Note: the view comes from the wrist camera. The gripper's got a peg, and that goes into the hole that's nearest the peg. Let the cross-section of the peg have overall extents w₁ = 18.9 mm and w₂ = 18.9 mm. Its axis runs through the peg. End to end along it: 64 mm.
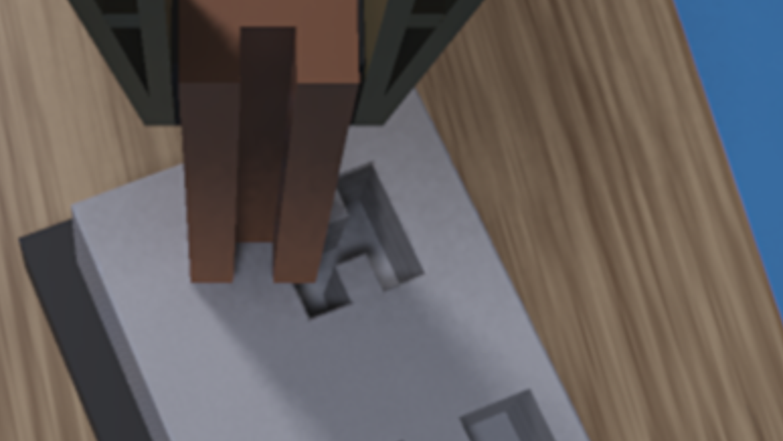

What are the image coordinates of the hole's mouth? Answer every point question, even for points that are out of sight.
x=342, y=239
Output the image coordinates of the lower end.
x=252, y=224
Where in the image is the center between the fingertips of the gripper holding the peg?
x=263, y=91
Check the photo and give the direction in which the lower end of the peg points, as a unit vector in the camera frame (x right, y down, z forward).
[0.00, 0.23, 0.97]
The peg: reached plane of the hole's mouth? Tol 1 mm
Yes
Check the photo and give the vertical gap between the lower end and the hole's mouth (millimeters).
0.8 mm
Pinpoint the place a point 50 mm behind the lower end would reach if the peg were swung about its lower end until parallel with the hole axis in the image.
x=287, y=58
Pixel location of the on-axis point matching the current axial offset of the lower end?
x=343, y=237
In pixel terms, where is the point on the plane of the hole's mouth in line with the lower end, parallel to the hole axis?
x=252, y=226
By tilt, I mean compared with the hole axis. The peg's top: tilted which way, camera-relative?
Toward the camera.
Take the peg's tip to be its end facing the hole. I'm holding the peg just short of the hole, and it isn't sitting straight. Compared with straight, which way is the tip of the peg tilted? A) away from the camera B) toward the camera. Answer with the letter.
A
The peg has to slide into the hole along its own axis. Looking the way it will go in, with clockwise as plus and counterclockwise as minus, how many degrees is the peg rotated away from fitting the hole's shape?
+23°
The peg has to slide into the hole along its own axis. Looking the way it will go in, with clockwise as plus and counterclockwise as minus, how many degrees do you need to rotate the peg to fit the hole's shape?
-23°
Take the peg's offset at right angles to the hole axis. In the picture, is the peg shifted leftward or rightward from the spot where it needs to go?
It's shifted leftward.
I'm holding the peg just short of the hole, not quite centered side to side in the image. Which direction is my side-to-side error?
Leftward.
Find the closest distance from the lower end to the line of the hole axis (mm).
14.0 mm
